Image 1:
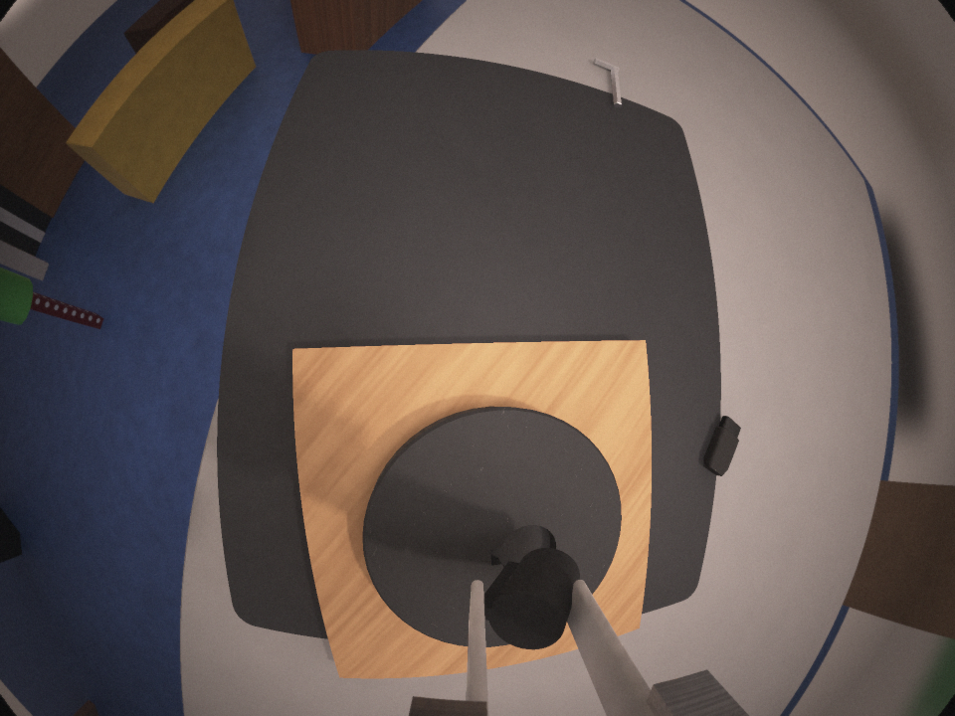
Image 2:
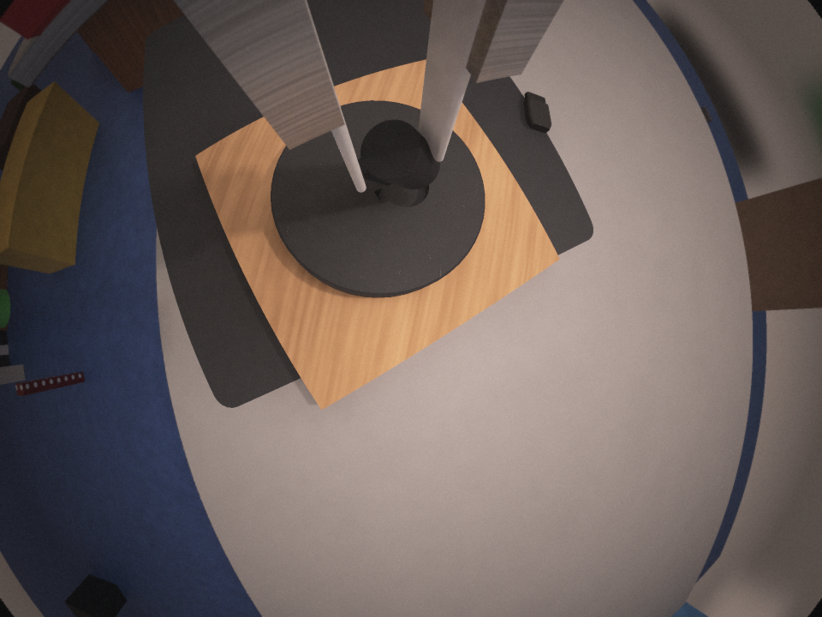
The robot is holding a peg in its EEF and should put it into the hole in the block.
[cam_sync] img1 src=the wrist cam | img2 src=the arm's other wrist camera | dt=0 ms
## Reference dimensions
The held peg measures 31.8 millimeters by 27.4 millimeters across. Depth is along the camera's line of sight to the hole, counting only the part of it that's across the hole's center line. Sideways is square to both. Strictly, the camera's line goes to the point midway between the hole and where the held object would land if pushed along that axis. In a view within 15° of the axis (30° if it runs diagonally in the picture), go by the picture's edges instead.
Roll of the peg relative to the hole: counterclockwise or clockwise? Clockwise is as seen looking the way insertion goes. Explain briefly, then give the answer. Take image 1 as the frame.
Across its leading end, its midline runs from [514, 568] to [583, 579]
Matched to the hole, that would run from [514, 571] to [583, 576]
So it's rolled about 6° clockwise
Answer: clockwise
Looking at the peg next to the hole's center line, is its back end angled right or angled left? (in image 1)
left
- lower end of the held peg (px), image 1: [548, 574]
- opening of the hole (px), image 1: [528, 551]
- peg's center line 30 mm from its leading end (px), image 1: [530, 612]
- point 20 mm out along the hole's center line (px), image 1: [542, 568]
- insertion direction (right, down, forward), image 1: [-0.18, 0.11, 0.98]
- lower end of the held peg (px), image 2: [414, 164]
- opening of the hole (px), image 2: [405, 184]
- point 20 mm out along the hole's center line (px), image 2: [411, 169]
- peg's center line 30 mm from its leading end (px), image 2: [395, 152]
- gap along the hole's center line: 26.1 mm
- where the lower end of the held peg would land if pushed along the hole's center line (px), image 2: [406, 184]
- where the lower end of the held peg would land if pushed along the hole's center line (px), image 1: [529, 551]
